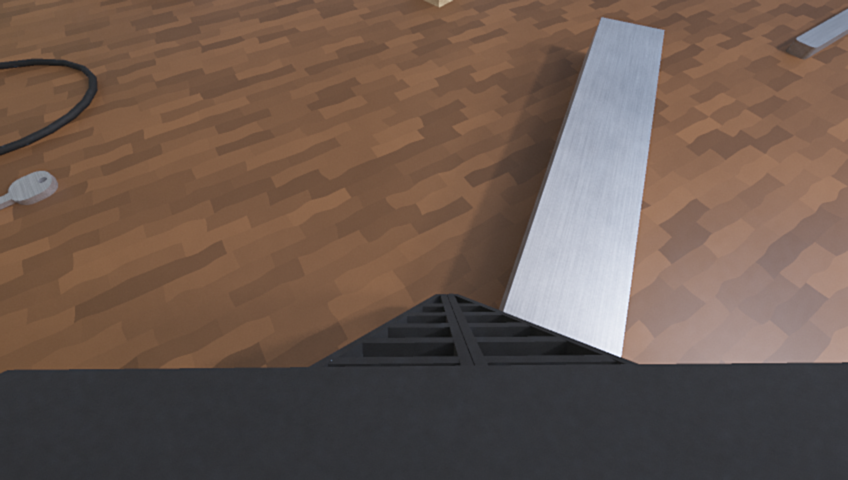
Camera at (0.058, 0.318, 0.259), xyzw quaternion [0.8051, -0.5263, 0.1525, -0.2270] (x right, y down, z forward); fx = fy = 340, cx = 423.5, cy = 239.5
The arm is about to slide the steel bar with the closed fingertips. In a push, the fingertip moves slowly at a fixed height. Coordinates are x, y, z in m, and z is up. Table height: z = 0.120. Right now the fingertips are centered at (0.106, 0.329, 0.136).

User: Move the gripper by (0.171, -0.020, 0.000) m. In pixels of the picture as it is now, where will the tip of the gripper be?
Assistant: (579, 74)

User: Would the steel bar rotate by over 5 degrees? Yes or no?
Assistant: No
